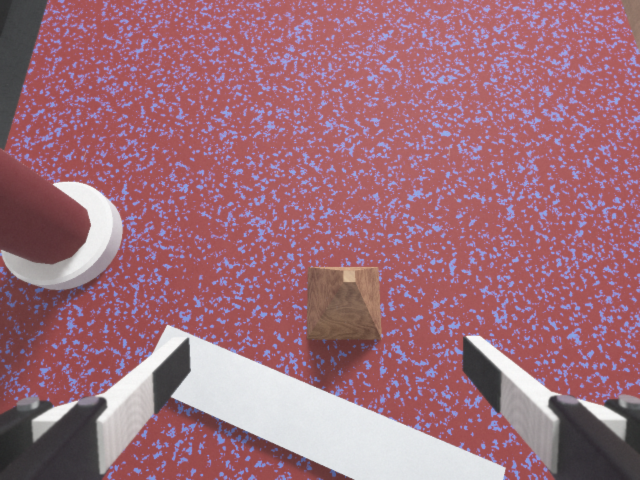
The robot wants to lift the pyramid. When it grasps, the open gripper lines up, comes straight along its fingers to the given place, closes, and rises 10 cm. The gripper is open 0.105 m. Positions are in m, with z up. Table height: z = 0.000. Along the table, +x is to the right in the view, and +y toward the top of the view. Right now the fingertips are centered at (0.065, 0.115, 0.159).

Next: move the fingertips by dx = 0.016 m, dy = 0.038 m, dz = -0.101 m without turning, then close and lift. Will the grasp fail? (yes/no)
no

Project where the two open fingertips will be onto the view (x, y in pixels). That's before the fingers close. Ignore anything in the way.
(269, 304) and (430, 303)

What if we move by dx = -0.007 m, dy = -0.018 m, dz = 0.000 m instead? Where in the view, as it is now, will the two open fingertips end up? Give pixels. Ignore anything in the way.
(166, 404) and (449, 403)

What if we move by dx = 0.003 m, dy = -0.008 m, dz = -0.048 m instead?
(225, 376) and (438, 376)
